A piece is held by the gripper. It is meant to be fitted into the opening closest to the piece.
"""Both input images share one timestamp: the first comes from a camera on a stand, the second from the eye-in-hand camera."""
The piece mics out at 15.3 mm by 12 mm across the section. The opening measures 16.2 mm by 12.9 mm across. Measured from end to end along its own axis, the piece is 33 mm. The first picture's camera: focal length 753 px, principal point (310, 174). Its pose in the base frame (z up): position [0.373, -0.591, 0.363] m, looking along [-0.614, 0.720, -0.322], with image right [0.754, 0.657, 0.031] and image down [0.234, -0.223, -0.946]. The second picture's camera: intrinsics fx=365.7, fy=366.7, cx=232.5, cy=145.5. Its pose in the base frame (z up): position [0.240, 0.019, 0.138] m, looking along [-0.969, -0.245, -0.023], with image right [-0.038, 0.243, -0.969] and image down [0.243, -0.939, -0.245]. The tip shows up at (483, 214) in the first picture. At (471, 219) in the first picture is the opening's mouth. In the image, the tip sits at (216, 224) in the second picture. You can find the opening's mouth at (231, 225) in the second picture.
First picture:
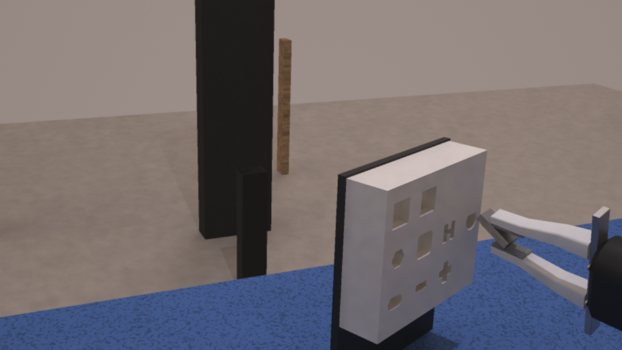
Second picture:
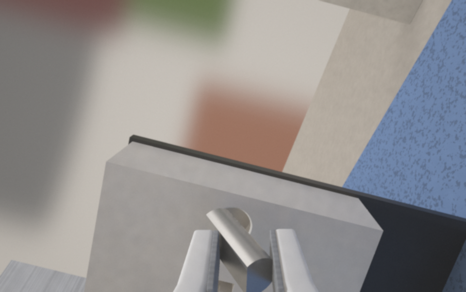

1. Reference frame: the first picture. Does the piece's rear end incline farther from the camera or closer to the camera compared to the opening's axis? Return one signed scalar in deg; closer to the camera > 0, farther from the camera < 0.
-12

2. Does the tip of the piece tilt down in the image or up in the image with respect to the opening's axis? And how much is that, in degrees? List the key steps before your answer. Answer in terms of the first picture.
Tip at (483, 214)
30 mm back along its center line: (508, 240)
If it were straight, that would be at (516, 223)
The difference has a component of 18.3 px down in the image
At about 1.22 px/mm, that's 18.3 / 1.22 = 15.0 mm
Its rear end leans asin(15.0 / 30) = 30° that way, so its tip points up in the image
=> Up, 30°

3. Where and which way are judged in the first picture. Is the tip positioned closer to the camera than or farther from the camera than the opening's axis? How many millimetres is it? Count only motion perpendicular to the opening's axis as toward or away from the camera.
0.0 mm

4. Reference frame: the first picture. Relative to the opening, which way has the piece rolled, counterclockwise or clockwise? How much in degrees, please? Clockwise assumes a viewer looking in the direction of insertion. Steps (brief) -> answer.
Across its tip, its midline runs from (477, 217) to (489, 210)
Matched to the opening, that would run from (479, 216) to (488, 211)
So it's rolled about 15° counterclockwise
=> Counterclockwise, 15°
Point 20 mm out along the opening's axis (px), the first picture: (492, 226)
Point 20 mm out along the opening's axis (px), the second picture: (229, 249)
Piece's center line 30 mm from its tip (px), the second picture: (253, 271)
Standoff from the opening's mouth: 9.1 mm
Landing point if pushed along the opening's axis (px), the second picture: (217, 215)
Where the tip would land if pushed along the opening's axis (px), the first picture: (474, 211)
